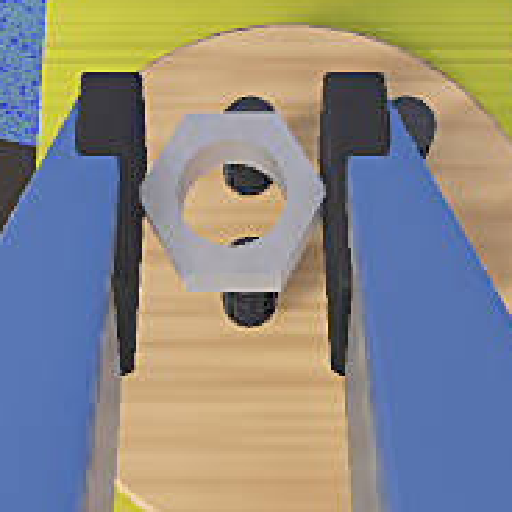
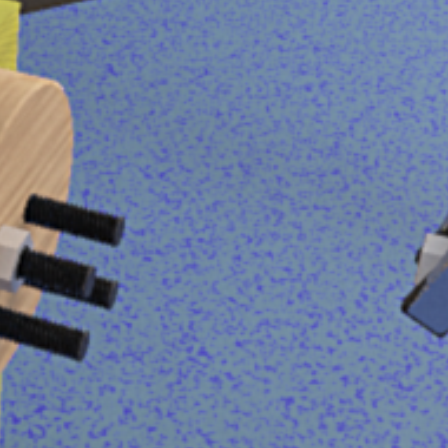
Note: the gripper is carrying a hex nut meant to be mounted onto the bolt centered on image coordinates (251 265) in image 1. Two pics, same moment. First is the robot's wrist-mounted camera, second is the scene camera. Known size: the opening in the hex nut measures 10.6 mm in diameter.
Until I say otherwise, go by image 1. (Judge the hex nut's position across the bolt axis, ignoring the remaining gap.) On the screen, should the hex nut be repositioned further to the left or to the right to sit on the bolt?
It should be repositioned further to the right.
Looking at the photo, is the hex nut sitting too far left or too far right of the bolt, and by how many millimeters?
Too far left, 2.8 mm
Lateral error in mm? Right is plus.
-2.8 mm
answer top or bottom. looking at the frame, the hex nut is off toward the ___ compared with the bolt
bottom
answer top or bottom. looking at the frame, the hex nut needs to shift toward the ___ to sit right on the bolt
top
